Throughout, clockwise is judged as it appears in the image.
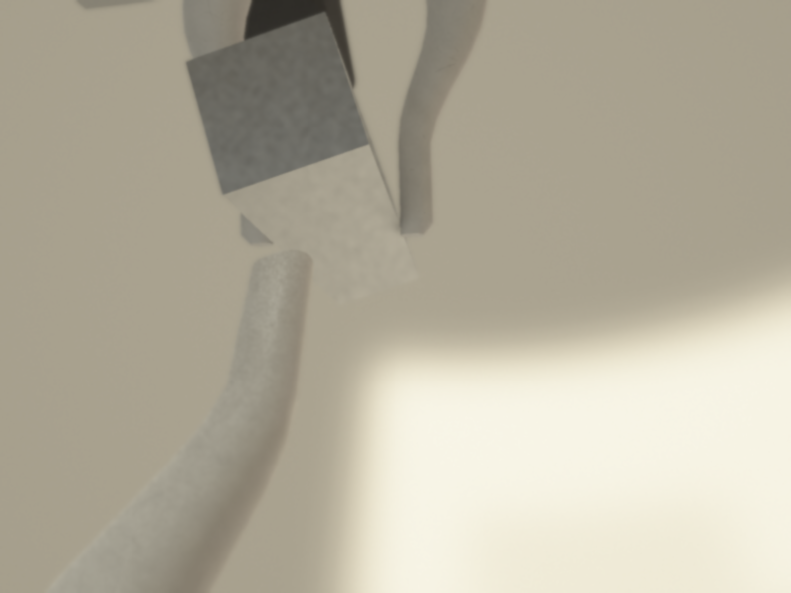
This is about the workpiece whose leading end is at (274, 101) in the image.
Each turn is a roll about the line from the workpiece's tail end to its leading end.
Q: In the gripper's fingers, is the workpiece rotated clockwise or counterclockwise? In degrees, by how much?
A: 17° counterclockwise
